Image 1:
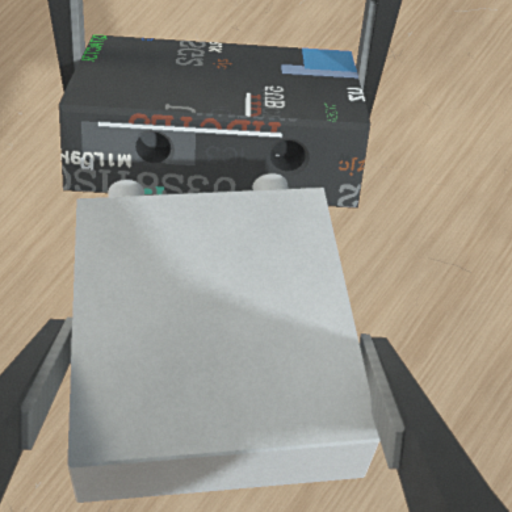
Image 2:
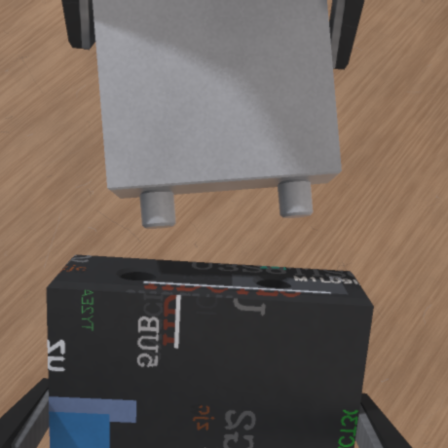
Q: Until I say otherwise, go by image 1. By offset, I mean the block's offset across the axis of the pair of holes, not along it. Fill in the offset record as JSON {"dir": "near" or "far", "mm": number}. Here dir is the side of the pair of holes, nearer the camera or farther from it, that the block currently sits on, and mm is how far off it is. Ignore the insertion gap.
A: {"dir": "far", "mm": 1}
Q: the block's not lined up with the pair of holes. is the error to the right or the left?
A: to the left
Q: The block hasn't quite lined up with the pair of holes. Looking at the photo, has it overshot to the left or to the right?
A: It has overshot to the left.
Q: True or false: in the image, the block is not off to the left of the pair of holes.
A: False
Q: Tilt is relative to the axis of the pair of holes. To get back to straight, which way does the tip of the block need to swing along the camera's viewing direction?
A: Away from the camera
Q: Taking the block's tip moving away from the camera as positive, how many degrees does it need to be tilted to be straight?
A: 18°
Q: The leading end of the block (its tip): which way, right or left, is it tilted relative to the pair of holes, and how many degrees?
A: Left, 9°
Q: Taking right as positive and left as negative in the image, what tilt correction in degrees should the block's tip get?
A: 9°
